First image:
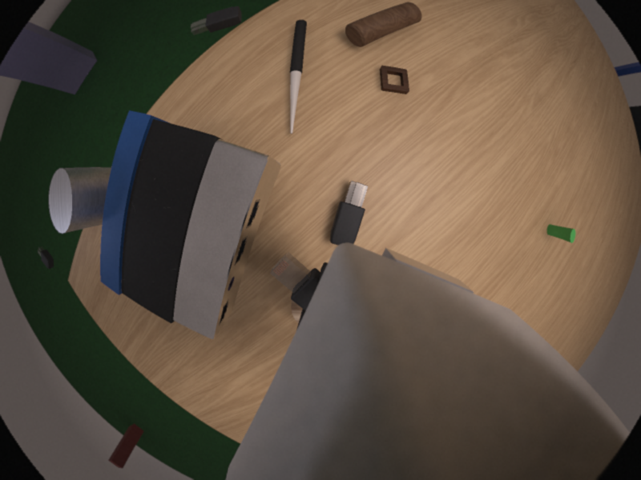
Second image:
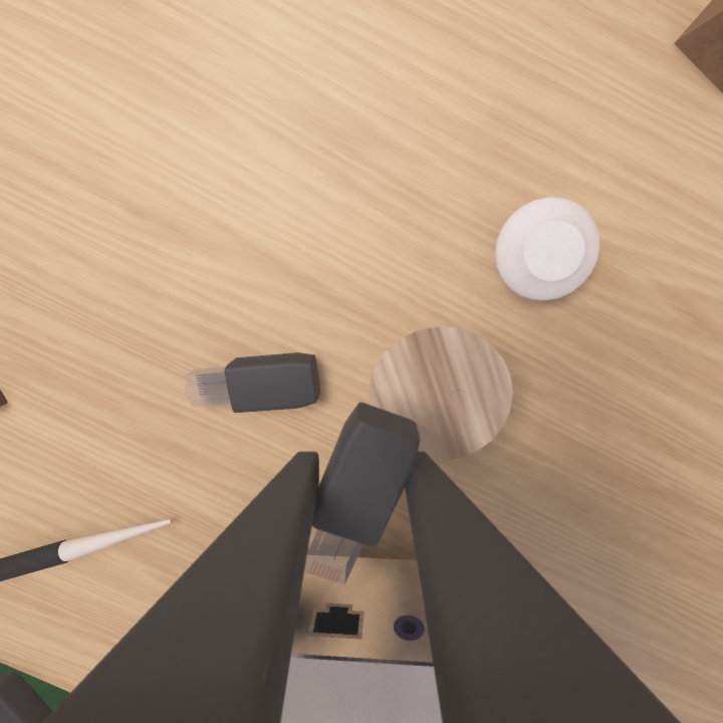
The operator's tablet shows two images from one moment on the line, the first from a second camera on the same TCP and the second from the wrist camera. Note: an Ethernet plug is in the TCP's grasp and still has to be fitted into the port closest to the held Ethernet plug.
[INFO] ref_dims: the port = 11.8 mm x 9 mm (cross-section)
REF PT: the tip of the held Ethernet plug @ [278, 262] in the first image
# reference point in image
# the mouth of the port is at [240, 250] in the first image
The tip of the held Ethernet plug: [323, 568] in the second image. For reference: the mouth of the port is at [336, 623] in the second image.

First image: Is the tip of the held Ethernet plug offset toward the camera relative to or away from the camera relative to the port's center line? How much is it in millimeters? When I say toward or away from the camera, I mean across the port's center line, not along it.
Toward, 3.6 mm
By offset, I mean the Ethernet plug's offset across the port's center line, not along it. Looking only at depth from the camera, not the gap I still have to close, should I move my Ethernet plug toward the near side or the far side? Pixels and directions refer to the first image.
Toward the far side.
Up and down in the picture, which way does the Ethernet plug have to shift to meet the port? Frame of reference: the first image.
Down
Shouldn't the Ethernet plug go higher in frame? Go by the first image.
No
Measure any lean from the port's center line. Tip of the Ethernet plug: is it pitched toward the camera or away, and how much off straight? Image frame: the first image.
Toward, 7°
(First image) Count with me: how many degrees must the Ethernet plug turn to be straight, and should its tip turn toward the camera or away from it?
7 degrees, away from the camera.
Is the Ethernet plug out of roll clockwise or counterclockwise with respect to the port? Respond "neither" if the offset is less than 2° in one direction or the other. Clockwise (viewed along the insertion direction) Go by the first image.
Counterclockwise
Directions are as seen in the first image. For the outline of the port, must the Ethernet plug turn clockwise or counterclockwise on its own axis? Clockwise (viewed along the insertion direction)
Clockwise
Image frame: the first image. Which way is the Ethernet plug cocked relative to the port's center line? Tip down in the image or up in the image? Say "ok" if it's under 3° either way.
Up
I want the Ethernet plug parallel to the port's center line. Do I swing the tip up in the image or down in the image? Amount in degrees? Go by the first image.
Down, 20°
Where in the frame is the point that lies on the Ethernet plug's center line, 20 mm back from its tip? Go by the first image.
[310, 289]
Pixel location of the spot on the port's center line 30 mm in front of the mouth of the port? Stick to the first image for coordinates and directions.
[297, 273]
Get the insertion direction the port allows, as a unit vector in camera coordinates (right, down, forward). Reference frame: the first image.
[-0.92, -0.37, -0.10]
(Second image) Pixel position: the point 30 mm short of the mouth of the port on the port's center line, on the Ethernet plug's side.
[335, 526]
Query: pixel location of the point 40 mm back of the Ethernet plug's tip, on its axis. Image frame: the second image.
[382, 434]
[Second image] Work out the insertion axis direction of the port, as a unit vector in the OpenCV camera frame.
[0.00, 0.96, 0.28]
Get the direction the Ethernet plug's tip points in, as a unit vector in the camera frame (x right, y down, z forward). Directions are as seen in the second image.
[-0.36, 0.89, 0.29]
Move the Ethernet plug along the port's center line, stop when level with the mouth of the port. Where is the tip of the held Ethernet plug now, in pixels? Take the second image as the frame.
[325, 631]
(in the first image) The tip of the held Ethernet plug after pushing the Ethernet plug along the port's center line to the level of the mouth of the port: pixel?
[240, 246]
